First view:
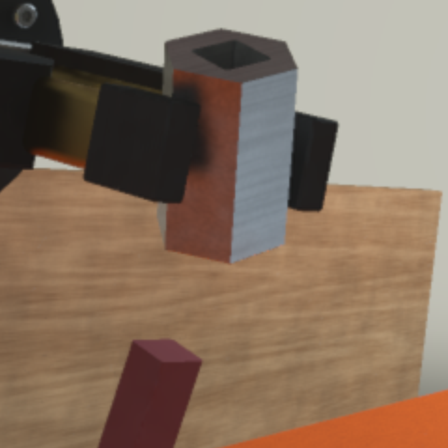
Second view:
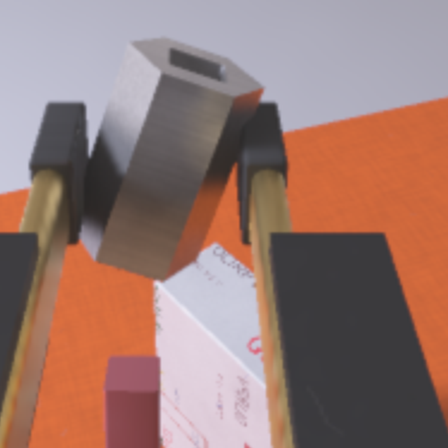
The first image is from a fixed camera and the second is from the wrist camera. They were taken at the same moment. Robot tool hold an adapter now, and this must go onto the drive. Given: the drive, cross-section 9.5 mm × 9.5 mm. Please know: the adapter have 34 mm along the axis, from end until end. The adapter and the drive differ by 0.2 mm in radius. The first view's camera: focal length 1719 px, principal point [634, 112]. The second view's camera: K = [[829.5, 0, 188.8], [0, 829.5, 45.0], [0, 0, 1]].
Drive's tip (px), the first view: [167, 350]
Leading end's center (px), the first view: [220, 231]
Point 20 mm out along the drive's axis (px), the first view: [201, 247]
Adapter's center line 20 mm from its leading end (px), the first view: [226, 129]
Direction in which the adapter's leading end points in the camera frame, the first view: [-0.15, 0.91, 0.39]
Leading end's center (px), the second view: [132, 241]
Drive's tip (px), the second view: [132, 372]
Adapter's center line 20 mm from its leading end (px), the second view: [169, 140]
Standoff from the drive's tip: 24.3 mm
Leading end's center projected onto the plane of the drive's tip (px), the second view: [134, 361]
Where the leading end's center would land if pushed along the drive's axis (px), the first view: [178, 358]

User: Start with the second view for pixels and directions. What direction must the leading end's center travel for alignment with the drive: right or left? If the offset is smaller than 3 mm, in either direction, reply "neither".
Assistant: neither

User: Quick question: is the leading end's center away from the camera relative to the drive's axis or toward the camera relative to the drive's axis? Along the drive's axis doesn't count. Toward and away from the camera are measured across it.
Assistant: Away

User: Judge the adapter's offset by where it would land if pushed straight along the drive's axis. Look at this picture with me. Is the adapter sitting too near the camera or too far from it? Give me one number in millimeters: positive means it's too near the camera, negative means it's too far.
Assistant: -3.2 mm

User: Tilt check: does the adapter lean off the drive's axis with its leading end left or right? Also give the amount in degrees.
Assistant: 19 degrees left
